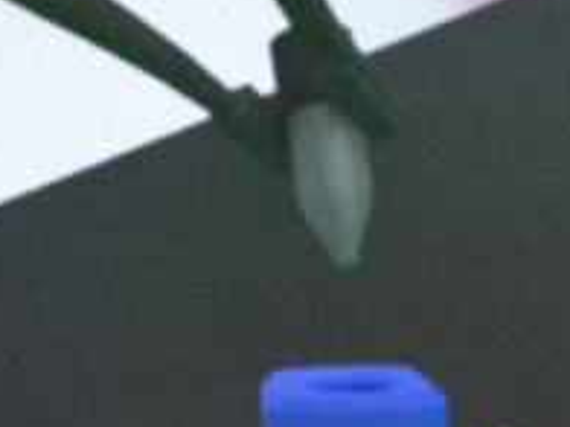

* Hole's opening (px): [353, 383]
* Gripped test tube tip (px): [346, 263]
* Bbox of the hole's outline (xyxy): [310, 376, 396, 391]
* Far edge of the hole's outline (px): [353, 376]
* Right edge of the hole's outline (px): [396, 382]
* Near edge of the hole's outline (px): [353, 391]
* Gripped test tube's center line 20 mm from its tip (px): [327, 147]
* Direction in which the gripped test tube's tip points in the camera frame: [0.16, 0.98, -0.08]
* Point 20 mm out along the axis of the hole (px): [351, 259]
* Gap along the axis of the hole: 19.0 mm
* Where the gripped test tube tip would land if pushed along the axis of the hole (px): [348, 377]
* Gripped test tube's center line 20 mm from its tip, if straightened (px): [344, 139]

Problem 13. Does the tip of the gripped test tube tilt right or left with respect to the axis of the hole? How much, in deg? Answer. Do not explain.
Right, 8 degrees

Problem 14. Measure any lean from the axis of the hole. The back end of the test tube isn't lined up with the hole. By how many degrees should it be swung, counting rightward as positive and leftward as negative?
+8°

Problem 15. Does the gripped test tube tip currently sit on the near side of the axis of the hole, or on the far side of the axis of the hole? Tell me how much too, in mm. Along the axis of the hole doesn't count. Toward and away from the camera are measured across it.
Unclear from this view: probably between 1.0 mm to the far side and 13.0 mm to the far side. I'd look again from closer, or from another side.

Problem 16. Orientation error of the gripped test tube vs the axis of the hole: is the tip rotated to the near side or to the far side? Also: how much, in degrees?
Near side, 14 degrees

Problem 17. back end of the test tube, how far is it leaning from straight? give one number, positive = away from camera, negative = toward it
+14°
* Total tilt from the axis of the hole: 16 degrees
